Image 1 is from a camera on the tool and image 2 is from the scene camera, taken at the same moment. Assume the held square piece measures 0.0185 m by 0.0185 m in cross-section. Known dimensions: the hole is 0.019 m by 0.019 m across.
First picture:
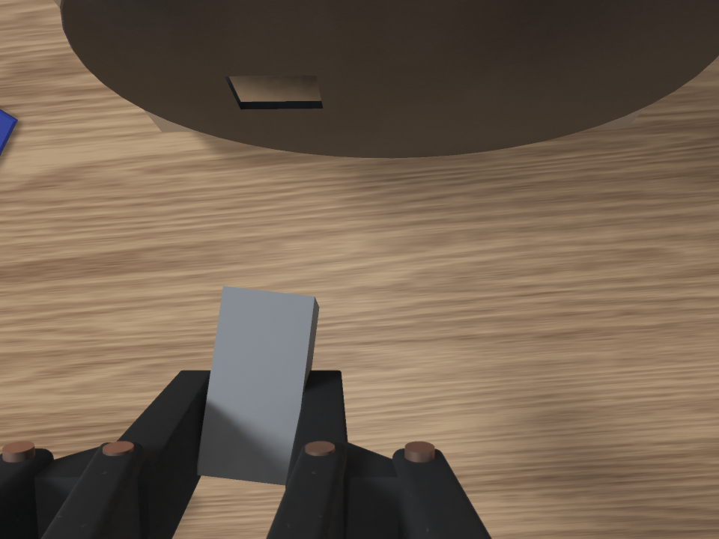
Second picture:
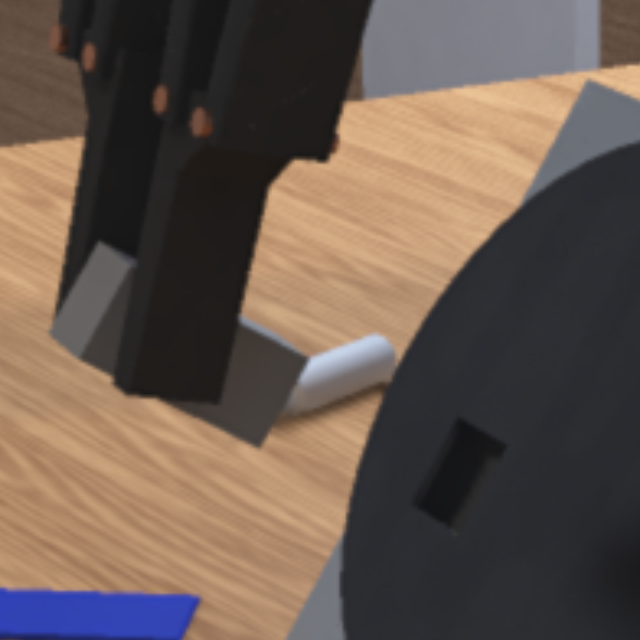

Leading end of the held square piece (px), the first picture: (273, 297)
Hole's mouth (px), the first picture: (276, 93)
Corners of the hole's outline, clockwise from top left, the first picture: (224, 76), (316, 75), (323, 108), (240, 109)
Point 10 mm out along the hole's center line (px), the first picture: (275, 137)
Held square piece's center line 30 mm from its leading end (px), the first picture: (254, 441)
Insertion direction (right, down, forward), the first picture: [0.00, -0.99, 0.16]
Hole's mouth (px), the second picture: (458, 475)
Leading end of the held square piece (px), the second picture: (267, 390)
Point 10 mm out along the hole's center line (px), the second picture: (418, 455)
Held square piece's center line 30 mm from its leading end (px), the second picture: (123, 317)
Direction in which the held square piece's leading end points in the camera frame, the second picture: [0.71, 0.38, 0.60]
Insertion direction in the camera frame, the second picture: [0.64, 0.34, 0.69]
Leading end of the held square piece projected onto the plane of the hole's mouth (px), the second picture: (454, 483)
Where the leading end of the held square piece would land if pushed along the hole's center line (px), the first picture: (277, 96)
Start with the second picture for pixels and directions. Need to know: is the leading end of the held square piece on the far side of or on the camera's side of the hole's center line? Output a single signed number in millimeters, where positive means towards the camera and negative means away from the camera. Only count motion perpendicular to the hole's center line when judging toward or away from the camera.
-0.1
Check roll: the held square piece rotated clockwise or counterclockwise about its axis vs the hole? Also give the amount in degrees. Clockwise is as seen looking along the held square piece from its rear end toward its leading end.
Clockwise, 2 deg
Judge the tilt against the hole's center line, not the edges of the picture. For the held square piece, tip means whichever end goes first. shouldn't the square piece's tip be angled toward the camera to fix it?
no
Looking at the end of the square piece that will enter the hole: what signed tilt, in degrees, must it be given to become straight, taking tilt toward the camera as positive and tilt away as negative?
-7°
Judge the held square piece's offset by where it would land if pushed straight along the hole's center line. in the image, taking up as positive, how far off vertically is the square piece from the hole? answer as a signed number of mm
-1.7 mm
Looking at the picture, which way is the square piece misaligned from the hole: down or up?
Down
